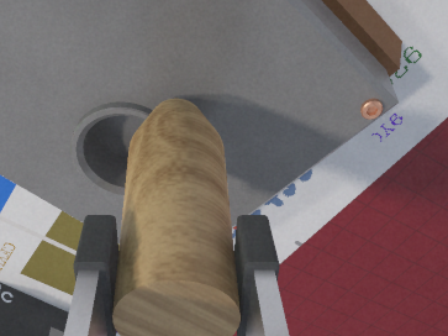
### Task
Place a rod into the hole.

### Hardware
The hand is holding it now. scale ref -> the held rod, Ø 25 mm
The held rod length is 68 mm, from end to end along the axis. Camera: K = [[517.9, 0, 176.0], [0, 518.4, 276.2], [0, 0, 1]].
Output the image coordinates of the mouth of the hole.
(125, 157)
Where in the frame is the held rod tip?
(176, 122)
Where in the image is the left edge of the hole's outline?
(82, 149)
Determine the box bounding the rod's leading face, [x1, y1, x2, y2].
[150, 98, 202, 144]
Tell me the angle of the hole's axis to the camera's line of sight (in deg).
38
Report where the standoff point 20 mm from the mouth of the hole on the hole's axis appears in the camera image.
(116, 202)
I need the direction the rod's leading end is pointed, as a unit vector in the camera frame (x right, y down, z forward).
[0.00, -0.76, 0.65]
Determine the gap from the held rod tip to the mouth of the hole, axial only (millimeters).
0.6
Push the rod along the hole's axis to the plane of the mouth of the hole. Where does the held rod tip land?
(176, 121)
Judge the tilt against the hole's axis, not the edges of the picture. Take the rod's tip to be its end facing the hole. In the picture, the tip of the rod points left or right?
left
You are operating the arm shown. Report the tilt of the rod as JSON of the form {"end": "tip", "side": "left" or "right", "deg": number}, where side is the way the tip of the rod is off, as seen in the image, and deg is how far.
{"end": "tip", "side": "left", "deg": 3}
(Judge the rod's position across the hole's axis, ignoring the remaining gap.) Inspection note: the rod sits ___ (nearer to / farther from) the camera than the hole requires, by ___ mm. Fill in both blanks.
Nearer to, 15.6 mm
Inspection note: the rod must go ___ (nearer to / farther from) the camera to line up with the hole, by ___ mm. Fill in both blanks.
Farther from, 15.6 mm
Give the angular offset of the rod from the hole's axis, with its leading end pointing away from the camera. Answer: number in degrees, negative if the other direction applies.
1
